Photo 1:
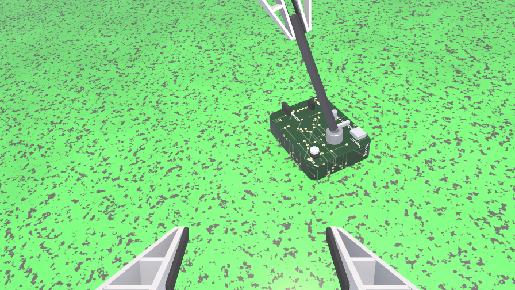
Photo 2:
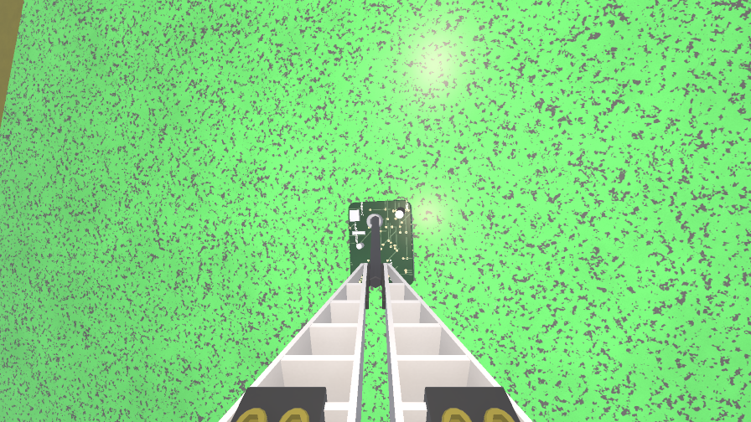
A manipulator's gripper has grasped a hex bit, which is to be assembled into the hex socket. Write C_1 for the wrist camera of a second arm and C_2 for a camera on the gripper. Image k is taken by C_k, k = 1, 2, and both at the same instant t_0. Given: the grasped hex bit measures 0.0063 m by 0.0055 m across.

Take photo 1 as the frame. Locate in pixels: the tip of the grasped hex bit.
[333, 129]

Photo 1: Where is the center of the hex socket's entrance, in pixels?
[334, 130]

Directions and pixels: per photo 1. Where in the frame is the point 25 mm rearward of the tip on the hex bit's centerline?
[322, 98]

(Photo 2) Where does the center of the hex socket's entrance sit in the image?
[373, 221]

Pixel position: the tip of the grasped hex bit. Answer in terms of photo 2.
[375, 219]

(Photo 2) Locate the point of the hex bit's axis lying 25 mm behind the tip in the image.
[375, 232]

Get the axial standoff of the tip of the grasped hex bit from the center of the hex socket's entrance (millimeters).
3.3

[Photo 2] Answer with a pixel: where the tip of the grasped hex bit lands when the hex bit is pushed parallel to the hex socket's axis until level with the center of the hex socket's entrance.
[376, 219]

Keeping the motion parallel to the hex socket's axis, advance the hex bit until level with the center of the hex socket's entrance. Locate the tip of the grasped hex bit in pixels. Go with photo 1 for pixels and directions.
[333, 132]

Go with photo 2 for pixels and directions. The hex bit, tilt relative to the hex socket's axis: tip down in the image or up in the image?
Up

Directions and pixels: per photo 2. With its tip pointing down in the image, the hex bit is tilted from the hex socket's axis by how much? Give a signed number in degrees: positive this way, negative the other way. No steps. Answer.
-19

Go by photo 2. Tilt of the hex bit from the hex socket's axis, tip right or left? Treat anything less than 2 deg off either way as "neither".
Left

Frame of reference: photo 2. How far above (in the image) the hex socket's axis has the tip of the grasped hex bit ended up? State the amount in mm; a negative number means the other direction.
1.7

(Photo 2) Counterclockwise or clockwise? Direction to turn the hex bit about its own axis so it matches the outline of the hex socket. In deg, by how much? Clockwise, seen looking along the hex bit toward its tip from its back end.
Hard to tell from this view: somewhere between 3 deg clockwise and 26 deg counterclockwise. A closer look or another angle would help.

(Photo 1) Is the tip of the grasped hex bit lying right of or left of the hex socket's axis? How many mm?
0.7 mm left

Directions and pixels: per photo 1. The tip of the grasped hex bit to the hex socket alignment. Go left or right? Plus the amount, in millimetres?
0.7 mm right
